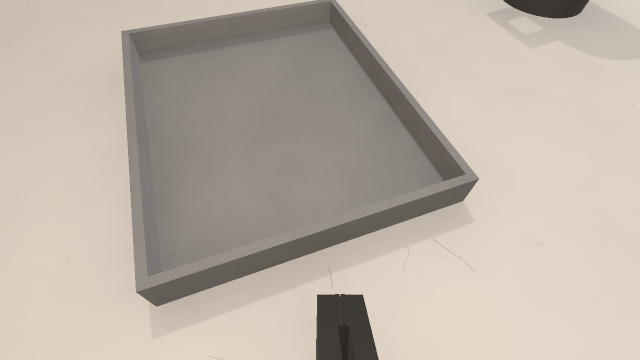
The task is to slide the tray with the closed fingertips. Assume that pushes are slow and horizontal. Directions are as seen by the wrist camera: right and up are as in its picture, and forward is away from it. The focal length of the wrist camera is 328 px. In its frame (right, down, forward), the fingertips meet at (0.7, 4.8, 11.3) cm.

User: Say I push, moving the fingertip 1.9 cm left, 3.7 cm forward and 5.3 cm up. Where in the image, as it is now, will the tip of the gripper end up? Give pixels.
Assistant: (292, 170)

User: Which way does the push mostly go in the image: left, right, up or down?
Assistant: up

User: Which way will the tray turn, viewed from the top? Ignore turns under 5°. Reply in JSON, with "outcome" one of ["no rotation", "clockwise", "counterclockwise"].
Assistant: {"outcome": "no rotation"}
